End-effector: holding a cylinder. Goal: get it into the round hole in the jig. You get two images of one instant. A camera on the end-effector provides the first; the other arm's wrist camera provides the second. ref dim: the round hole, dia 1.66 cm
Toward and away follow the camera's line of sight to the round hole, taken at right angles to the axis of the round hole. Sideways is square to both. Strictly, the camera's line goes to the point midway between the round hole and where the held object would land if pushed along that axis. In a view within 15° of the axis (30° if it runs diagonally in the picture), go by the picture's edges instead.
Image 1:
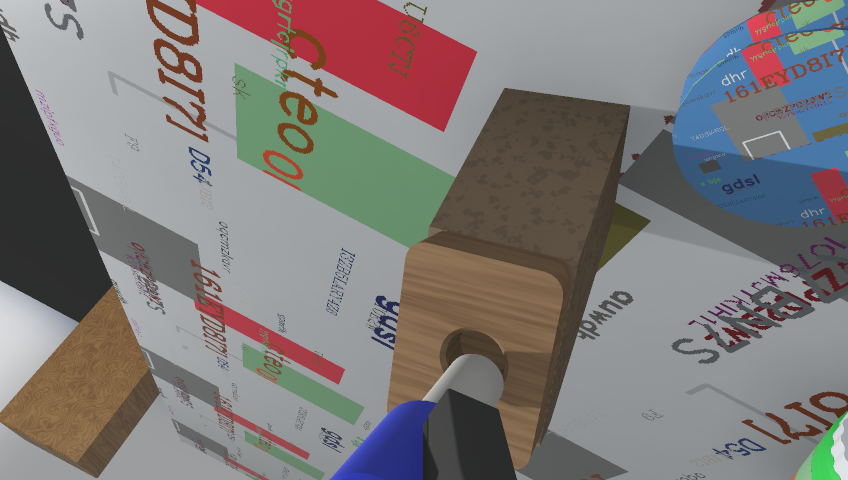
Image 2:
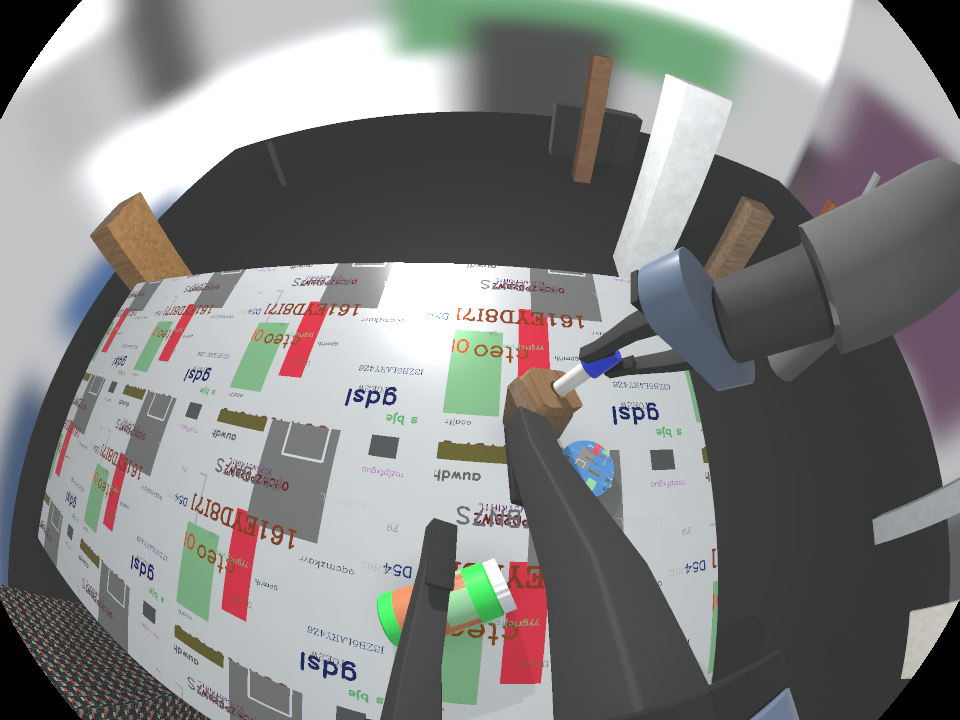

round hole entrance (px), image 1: (473, 361)
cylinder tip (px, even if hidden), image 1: (476, 380)
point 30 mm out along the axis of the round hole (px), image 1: (429, 415)
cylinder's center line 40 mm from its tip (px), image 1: (422, 460)
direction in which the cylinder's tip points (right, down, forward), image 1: [0.35, -0.18, 0.92]
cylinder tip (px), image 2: (558, 389)
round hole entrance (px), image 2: (558, 389)
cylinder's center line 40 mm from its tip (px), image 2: (592, 365)
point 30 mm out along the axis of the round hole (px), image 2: (581, 370)
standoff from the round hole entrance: 2.5 mm
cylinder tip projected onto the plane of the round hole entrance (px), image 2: (556, 391)
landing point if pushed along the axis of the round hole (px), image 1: (479, 376)
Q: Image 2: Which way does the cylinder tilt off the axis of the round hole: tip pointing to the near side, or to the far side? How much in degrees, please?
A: near side, 1 degree
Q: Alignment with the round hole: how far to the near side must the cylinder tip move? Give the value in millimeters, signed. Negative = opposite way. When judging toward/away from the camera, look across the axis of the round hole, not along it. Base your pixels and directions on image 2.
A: -4.1
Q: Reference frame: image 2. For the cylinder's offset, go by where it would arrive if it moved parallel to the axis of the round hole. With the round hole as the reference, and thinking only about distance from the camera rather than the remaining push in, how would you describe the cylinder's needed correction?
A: Further from the camera
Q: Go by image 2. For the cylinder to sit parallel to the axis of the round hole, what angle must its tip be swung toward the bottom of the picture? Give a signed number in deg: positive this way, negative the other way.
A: 3
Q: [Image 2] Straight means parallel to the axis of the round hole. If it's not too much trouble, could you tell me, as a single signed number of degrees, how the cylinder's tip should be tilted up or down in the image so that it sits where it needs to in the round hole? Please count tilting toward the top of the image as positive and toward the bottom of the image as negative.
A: -3°
